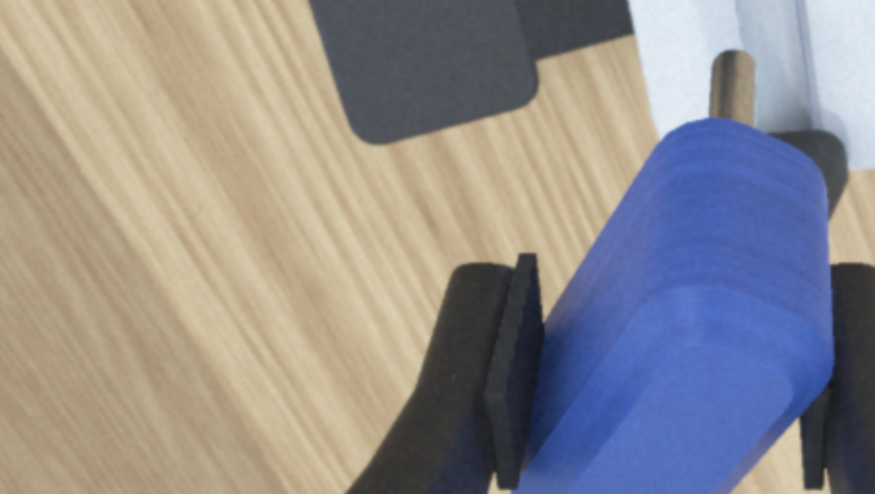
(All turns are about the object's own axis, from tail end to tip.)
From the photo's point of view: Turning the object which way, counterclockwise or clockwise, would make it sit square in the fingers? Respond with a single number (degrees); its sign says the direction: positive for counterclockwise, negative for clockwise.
29

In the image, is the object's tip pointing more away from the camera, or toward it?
Away
